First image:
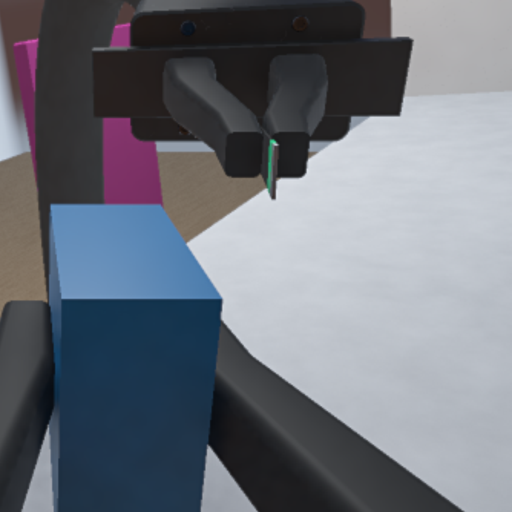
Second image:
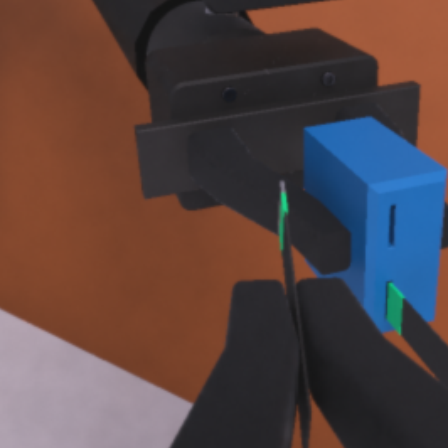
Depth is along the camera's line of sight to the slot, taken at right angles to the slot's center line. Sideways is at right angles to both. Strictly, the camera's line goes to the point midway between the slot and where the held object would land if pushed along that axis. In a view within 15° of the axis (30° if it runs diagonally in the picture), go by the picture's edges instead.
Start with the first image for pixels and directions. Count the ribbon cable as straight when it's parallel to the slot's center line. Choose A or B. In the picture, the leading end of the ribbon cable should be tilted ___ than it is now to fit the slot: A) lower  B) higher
A

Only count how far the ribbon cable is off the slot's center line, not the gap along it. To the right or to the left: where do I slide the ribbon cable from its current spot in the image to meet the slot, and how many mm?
To the left, 27.7 mm

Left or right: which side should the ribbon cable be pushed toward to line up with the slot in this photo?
left

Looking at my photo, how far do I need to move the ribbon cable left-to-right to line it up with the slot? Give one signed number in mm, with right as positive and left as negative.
-27.7 mm

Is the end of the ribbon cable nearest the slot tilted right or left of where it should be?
left

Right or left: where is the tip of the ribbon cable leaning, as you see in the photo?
left

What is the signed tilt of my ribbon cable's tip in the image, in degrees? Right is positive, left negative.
-17°

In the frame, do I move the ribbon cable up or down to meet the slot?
down

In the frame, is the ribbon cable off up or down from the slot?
up

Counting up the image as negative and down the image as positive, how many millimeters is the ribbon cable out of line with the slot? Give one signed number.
-14.4 mm
